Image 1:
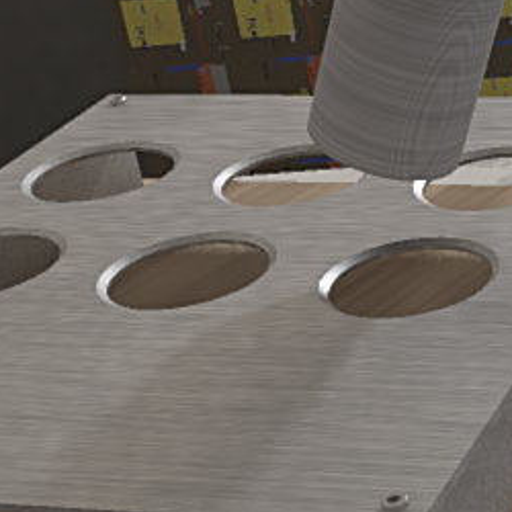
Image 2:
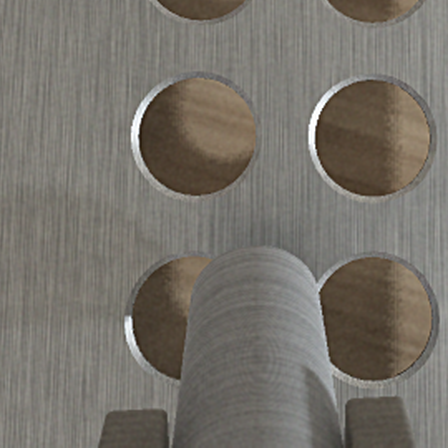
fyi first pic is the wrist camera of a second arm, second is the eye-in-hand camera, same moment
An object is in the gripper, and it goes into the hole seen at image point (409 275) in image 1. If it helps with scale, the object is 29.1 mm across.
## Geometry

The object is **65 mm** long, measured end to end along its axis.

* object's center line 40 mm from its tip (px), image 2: (257, 440)
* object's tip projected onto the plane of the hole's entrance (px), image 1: (403, 236)
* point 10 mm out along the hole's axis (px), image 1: (400, 227)

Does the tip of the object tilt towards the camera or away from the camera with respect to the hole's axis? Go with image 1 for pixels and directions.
away

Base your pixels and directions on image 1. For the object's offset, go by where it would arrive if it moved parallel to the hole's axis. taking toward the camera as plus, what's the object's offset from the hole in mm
-18.4 mm

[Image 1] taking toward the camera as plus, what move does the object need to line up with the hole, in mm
+18.4 mm
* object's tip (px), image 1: (384, 141)
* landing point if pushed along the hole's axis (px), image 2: (258, 285)
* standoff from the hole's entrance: 20.0 mm
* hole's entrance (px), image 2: (191, 319)
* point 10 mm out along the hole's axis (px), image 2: (186, 329)
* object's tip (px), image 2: (255, 302)

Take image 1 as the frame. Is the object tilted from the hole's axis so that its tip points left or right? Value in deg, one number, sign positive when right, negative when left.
-22

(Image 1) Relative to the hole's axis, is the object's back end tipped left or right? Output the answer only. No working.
right

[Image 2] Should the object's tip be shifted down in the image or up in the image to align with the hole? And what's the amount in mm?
down, 8.1 mm

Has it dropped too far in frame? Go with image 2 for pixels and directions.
No
